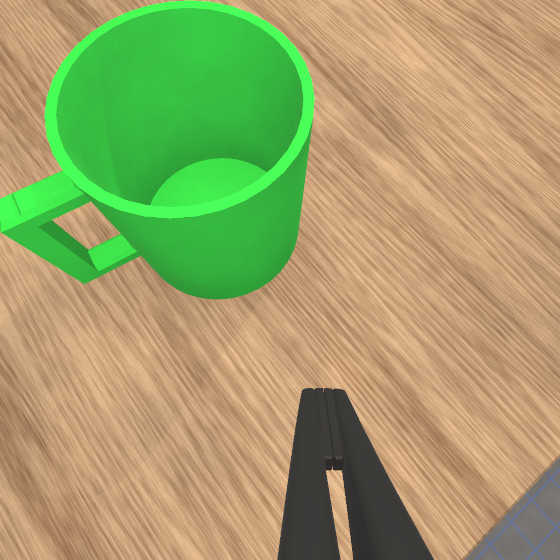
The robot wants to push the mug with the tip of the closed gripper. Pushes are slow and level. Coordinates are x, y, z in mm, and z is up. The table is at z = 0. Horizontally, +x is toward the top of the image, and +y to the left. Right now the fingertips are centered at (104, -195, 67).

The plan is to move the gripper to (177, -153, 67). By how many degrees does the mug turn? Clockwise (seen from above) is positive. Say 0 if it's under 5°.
0

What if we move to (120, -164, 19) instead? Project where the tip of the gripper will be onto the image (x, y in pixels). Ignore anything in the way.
(235, 358)

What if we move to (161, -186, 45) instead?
(289, 247)

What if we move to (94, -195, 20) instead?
(310, 421)

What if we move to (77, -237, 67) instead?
(473, 495)
